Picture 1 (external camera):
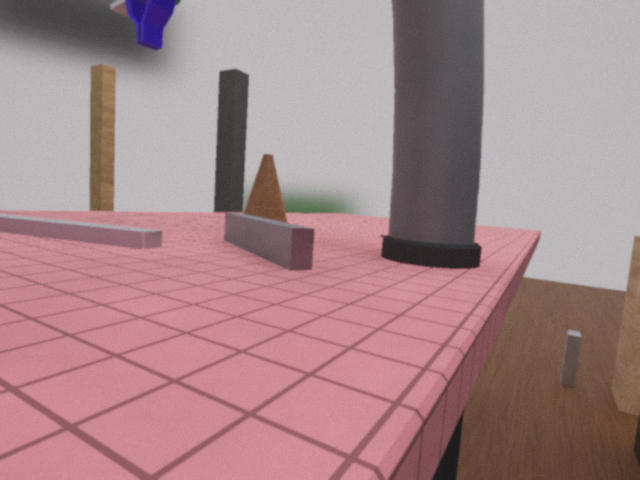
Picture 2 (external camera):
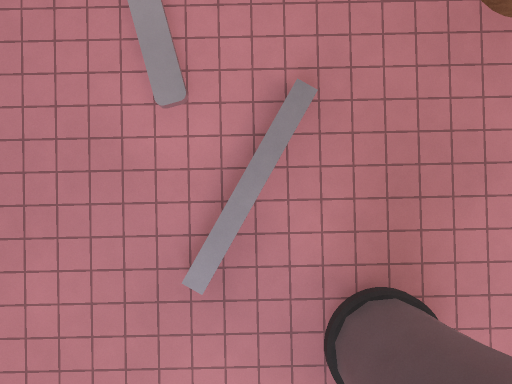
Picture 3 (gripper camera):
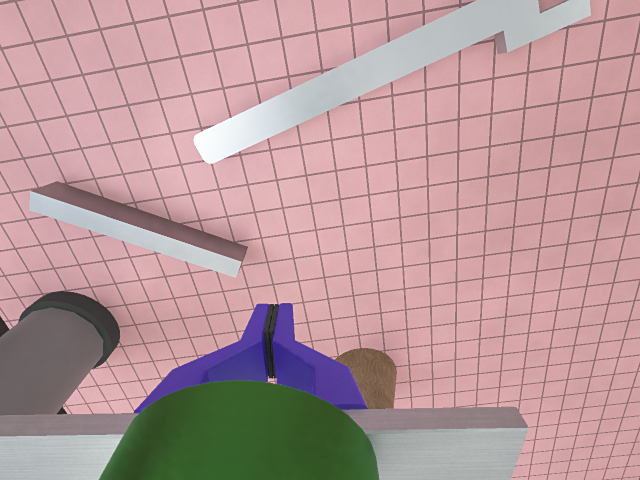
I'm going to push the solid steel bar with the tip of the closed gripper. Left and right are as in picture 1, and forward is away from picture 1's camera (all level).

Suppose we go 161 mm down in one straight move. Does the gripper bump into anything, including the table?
No
